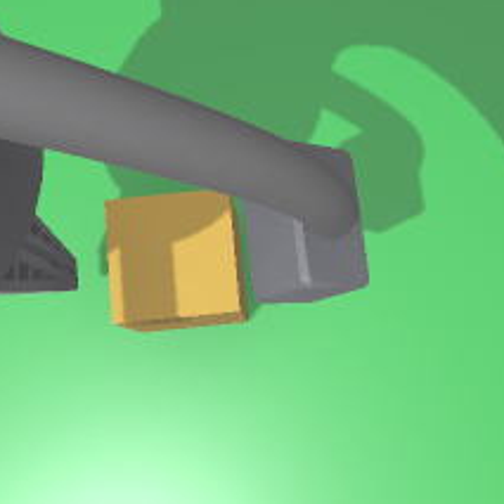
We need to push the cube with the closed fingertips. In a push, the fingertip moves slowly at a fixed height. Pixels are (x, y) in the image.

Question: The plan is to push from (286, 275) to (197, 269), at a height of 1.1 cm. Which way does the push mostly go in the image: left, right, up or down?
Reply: left

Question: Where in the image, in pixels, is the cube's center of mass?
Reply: (182, 265)

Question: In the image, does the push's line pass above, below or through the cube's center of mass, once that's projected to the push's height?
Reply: Through it

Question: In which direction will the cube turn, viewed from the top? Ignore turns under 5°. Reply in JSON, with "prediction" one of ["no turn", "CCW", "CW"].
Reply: {"prediction": "no turn"}
